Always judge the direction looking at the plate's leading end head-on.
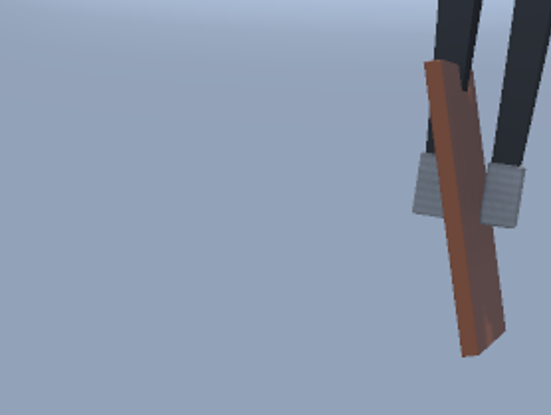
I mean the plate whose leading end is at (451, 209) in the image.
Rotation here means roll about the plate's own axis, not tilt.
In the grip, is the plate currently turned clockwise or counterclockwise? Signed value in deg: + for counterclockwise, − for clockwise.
+16
